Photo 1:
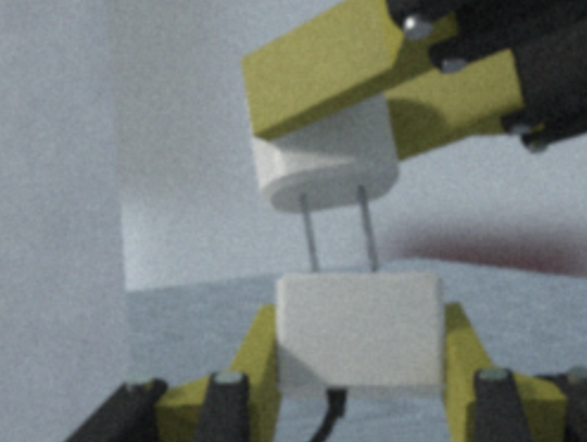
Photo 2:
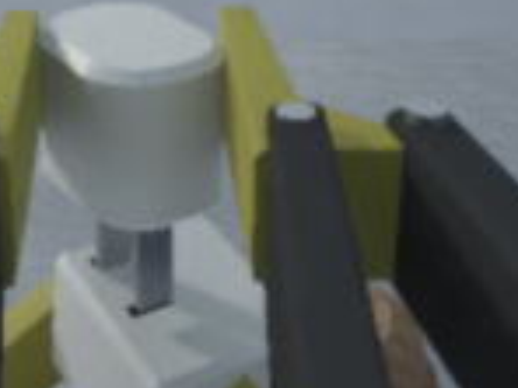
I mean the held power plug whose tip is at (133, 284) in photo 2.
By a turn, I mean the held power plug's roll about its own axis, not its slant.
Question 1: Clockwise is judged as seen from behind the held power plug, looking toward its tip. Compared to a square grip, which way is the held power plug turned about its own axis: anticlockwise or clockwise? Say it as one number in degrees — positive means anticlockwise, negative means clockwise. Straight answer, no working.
30
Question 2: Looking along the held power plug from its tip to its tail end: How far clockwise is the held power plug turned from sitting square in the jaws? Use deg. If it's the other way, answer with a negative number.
30
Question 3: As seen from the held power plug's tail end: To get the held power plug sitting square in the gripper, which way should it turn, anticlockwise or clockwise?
clockwise
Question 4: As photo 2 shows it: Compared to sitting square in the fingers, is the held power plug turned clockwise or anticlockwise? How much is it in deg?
anticlockwise, 30°
